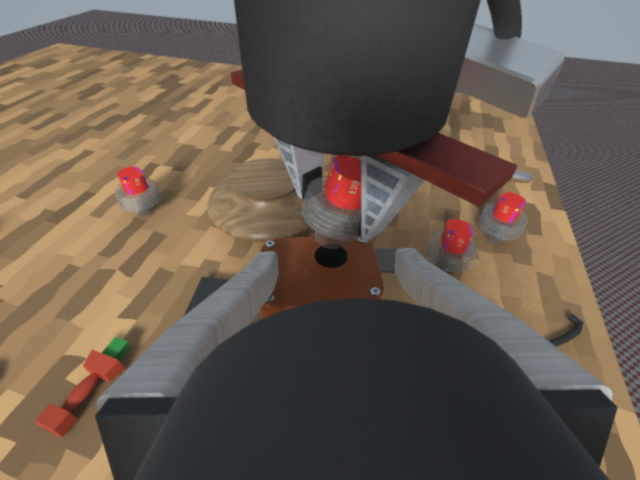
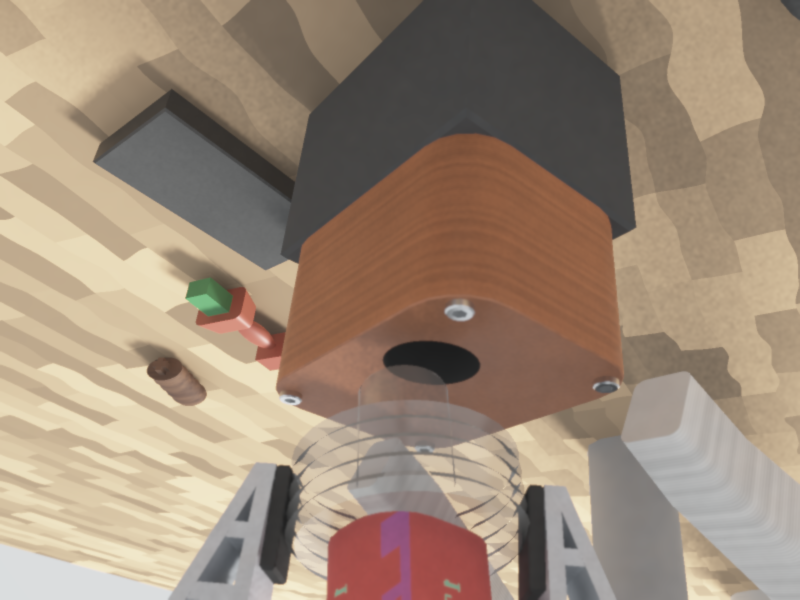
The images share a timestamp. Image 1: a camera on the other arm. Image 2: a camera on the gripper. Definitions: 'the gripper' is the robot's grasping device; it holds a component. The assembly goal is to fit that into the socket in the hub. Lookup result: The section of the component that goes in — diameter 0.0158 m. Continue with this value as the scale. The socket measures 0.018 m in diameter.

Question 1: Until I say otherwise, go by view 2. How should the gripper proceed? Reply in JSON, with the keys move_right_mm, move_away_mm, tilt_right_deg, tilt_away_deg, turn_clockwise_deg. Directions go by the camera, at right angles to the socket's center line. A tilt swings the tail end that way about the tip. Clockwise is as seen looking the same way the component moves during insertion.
{"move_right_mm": 4.7, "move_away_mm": 2.4, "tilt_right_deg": -6, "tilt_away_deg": 13, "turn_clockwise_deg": 0}
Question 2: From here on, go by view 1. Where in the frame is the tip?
(328, 239)
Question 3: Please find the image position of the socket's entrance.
(331, 255)
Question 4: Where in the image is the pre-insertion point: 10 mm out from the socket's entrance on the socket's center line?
(331, 242)
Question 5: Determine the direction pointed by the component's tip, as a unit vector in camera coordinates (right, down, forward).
[-0.25, 0.75, 0.61]
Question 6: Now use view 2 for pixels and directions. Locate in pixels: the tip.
(403, 391)
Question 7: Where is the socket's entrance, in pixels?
(431, 363)
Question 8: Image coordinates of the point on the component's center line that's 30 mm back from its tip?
(408, 555)
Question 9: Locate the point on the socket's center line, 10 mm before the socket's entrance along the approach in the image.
(427, 414)
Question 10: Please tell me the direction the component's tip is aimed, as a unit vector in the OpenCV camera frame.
[-0.02, -0.72, 0.70]
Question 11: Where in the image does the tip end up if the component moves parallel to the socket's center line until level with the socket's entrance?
(406, 356)
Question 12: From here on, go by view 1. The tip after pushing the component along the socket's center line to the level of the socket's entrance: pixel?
(328, 248)
